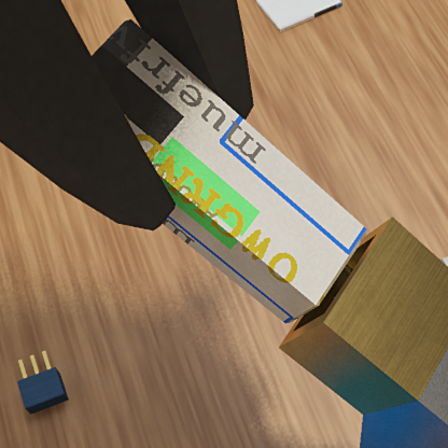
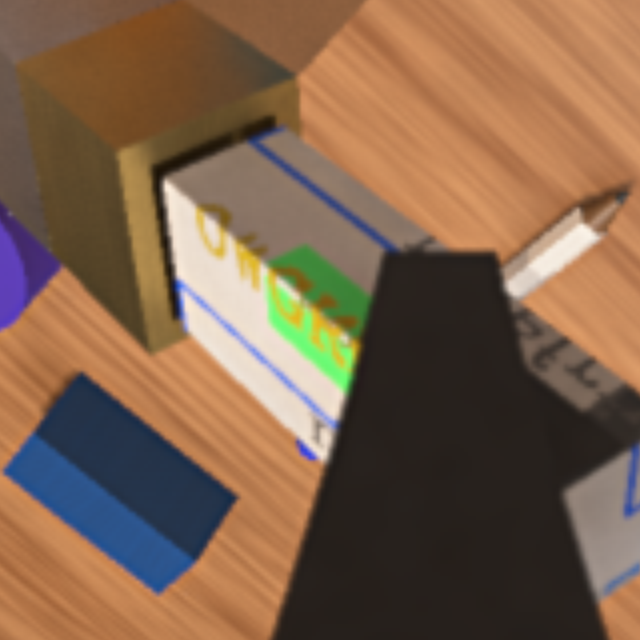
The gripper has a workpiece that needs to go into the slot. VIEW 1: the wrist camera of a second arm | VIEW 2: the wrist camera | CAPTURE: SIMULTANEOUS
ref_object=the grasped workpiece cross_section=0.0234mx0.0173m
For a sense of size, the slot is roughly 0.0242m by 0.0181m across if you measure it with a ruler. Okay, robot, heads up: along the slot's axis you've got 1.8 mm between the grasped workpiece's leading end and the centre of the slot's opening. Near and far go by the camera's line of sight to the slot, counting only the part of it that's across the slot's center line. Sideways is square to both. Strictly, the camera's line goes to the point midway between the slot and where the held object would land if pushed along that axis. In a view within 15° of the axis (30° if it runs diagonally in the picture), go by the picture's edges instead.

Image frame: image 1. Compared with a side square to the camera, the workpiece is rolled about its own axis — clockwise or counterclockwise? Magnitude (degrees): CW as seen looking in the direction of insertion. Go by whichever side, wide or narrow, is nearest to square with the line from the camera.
30° counterclockwise

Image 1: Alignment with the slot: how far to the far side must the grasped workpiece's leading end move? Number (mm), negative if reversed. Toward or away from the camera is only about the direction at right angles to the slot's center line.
0.1

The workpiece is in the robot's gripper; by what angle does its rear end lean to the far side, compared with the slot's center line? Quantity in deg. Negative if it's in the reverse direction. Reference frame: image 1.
0

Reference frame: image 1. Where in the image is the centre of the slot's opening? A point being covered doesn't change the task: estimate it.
[333, 284]

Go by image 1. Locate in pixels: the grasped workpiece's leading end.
[327, 279]

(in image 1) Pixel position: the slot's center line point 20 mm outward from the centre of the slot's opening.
[267, 228]

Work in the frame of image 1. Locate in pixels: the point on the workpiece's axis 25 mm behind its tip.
[244, 208]

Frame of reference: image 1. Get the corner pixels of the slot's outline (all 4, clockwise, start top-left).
[340, 259], [376, 234], [324, 313], [292, 332]

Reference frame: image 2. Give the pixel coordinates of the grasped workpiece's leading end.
[228, 225]

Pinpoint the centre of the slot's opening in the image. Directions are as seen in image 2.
[221, 218]

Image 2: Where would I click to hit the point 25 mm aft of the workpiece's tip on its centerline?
[347, 326]

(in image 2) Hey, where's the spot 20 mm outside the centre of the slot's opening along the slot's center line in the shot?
[313, 296]

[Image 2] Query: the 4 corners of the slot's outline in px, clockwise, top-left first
[149, 166], [274, 112], [286, 265], [172, 321]

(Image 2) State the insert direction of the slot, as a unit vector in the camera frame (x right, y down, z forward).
[-0.63, -0.53, 0.56]

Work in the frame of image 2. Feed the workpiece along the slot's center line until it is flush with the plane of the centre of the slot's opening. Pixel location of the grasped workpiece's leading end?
[221, 219]

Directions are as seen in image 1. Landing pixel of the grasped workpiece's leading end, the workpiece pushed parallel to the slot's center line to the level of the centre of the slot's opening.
[333, 284]

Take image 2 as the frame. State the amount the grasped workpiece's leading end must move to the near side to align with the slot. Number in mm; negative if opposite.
0.0

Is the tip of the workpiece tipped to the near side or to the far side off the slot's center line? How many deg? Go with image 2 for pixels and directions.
0°
